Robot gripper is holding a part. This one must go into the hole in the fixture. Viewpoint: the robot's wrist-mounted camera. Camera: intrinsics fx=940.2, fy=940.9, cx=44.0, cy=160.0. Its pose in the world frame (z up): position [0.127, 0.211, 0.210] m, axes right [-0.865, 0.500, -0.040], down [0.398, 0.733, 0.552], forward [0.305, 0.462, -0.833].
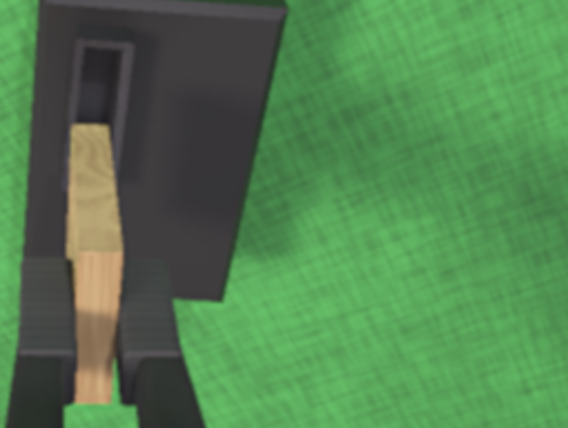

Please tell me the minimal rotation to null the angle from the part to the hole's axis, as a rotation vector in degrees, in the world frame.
[0, 3, 0]

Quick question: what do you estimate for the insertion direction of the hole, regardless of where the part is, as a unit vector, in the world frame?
[0.00, 0.00, -1.00]

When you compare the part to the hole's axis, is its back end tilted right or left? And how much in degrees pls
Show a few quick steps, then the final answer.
Leading end at (86, 196)
30 mm back along its center line: (93, 293)
If it were straight, that would be at (85, 296)
The difference has a component of 7.5 px right
At about 5.74 px/mm, that's 7.5 / 5.74 = 1.3 mm
Its back end leans asin(1.3 / 30) = 2° that way, so its leading end points left
Final answer: 2 degrees right

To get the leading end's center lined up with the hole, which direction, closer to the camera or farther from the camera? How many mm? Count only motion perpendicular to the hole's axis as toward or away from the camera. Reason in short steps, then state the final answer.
Leading end at (86, 196), hole at (96, 121)
Gap along the axis ≈ 19.8 mm
Pushed straight in, it lands at (86, 143)
Its miss has a component of 22.0 px farther from the camera
Scale that way ≈ 3.92 px/mm
Offset = 22.0 / 3.92 = 5.6 mm
Final answer: 5.6 mm closer

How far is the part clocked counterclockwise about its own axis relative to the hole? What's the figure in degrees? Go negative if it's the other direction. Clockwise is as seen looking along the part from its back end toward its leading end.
3

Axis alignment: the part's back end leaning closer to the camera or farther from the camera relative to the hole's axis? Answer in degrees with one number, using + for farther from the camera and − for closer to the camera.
-1

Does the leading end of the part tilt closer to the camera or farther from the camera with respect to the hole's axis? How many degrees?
1 degree farther
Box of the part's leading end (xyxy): [66, 124, 107, 261]
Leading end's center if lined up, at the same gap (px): (97, 173)
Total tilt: 3 degrees
